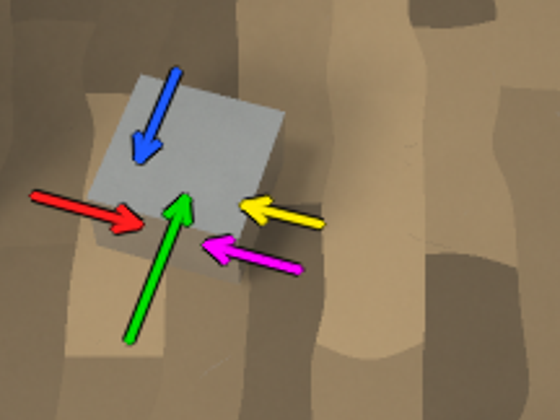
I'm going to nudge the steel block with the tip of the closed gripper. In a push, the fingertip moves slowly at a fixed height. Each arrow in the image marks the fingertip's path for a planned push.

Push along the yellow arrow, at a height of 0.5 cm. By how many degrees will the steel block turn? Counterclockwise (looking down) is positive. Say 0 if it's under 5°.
0
